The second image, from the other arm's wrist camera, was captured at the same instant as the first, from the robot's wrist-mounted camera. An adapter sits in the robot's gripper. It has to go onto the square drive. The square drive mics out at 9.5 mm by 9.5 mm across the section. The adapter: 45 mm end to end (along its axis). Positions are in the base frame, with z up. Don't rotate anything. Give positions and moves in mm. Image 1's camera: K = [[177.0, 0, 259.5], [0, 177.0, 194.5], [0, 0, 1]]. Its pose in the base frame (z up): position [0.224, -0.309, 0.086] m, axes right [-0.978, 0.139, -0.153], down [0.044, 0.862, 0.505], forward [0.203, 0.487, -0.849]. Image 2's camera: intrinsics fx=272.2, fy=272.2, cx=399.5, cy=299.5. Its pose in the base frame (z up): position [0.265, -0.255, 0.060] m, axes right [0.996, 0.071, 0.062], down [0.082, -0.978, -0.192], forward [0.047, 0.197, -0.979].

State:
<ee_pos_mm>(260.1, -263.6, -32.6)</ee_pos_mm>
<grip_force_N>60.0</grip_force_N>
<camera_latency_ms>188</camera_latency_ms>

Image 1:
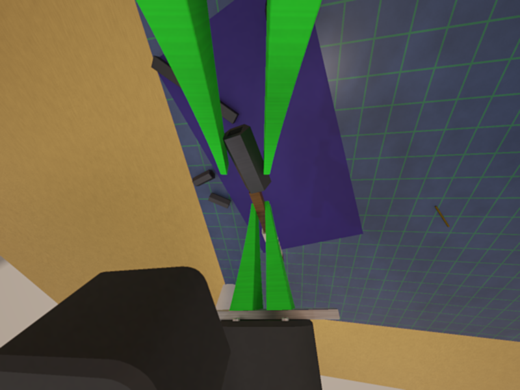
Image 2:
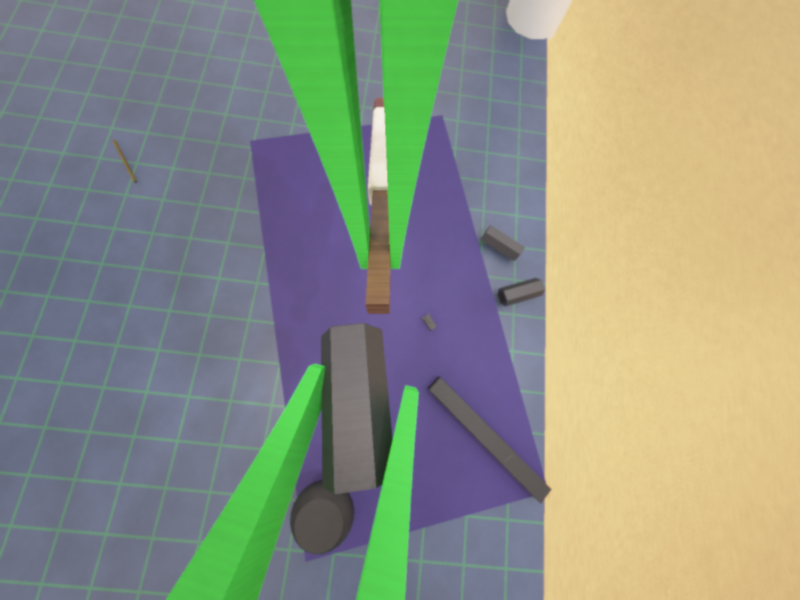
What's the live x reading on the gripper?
260.1 mm

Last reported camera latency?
188 ms
